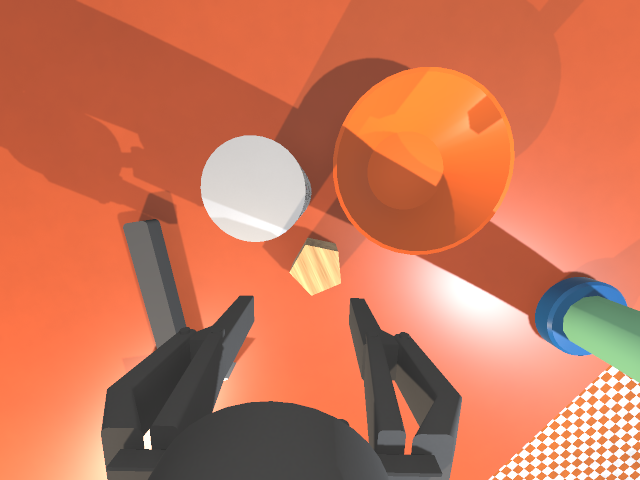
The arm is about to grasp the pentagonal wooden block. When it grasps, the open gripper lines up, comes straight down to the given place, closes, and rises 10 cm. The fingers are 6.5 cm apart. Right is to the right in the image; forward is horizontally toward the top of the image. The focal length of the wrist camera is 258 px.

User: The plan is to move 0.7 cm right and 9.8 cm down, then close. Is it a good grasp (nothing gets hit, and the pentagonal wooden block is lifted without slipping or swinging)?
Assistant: Yes

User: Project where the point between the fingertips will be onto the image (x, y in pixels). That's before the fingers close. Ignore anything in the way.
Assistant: (315, 269)

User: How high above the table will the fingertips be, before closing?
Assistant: 2.5 cm
